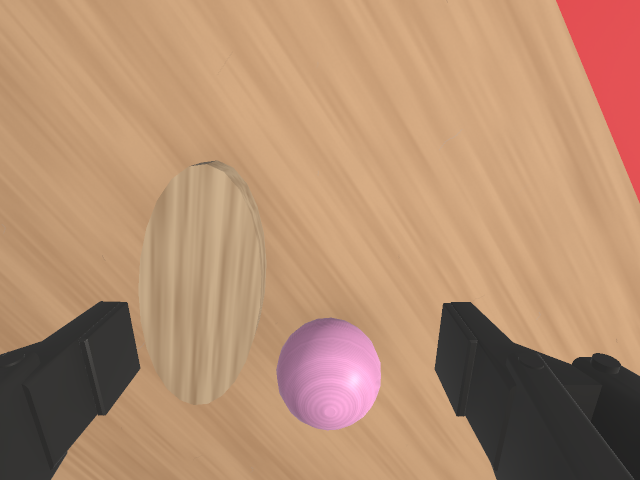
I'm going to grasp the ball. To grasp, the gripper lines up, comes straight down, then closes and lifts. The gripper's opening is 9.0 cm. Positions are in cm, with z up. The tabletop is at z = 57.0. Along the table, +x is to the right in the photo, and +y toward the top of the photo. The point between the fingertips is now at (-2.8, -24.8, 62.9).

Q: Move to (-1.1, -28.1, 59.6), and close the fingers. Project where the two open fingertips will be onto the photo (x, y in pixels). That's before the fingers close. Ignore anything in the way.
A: (230, 357) and (444, 357)

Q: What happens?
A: It's held firmly, and lifts cleanly.

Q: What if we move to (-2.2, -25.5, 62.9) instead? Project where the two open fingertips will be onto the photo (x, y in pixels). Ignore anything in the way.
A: (156, 357) and (452, 358)

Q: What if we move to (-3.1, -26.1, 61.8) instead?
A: (149, 350) and (413, 351)

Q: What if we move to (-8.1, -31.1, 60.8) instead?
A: (58, 437) and (274, 438)

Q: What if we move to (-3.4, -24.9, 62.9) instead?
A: (113, 340) and (414, 341)

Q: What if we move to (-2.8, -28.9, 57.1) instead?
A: (209, 339) and (390, 339)

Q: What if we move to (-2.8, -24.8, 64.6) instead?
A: (101, 374) and (459, 375)

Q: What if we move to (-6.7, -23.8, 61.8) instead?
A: (25, 289) and (306, 290)
